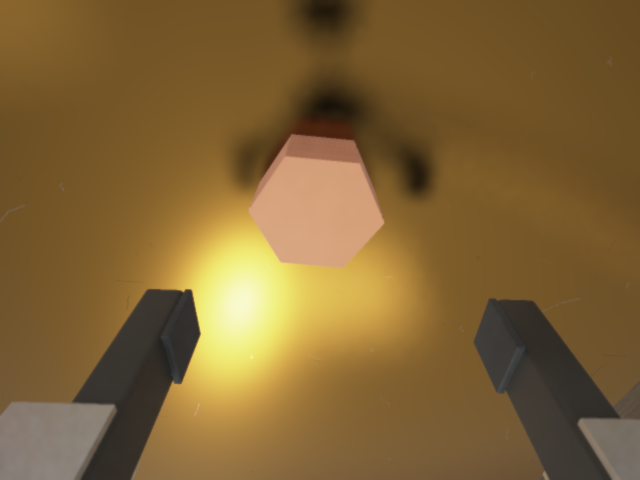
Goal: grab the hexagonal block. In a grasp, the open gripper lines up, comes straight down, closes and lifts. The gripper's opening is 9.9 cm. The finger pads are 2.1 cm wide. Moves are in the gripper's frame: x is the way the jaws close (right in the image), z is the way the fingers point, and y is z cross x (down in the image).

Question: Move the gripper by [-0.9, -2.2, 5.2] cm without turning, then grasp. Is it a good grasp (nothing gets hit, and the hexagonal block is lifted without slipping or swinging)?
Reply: Yes

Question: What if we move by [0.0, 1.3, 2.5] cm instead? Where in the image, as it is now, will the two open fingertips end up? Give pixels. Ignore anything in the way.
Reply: [220, 294] and [450, 301]

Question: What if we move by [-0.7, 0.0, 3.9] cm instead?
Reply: [208, 250] and [431, 256]
